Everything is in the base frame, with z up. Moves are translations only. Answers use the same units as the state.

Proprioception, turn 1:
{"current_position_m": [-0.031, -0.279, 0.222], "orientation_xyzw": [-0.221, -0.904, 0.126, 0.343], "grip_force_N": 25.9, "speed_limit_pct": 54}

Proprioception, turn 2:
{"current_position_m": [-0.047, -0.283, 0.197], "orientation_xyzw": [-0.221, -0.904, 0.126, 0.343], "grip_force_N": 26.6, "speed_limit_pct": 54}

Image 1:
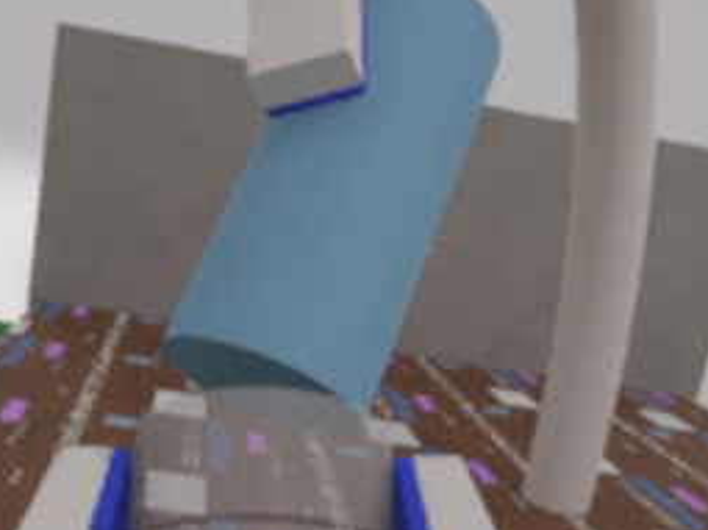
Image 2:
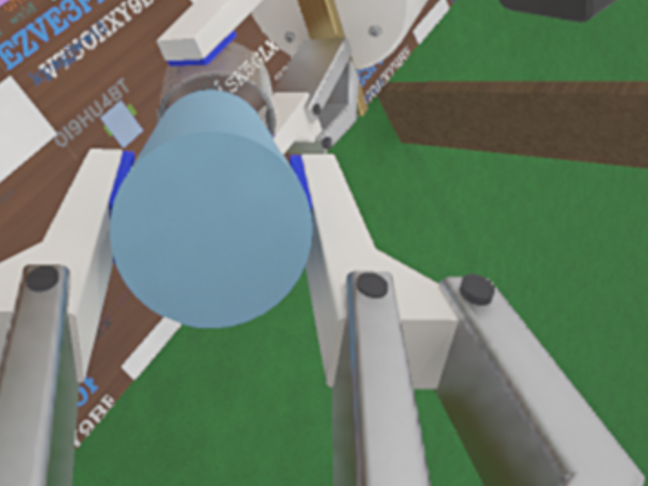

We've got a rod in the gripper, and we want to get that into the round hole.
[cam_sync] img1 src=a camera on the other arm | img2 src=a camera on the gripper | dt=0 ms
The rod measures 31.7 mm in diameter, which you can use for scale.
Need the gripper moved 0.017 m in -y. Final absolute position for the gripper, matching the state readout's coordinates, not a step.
[-0.047, -0.300, 0.197]

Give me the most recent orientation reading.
[-0.221, -0.904, 0.126, 0.343]

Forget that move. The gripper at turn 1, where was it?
[-0.031, -0.279, 0.222]
